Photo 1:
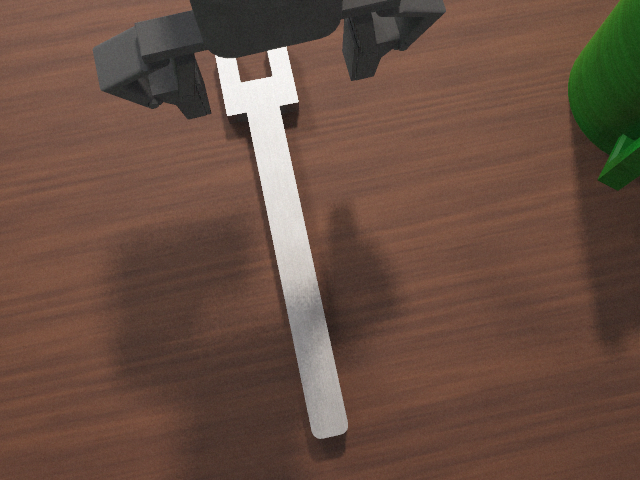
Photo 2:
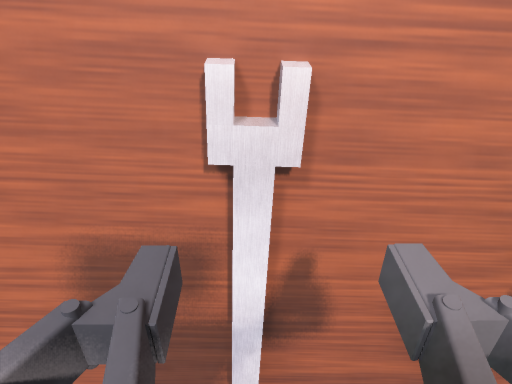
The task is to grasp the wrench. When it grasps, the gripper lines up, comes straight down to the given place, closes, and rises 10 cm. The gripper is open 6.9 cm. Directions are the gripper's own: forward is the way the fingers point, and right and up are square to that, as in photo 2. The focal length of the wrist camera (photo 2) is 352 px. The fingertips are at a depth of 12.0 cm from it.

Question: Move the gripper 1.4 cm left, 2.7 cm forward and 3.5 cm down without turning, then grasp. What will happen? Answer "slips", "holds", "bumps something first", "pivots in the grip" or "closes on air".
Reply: closes on air
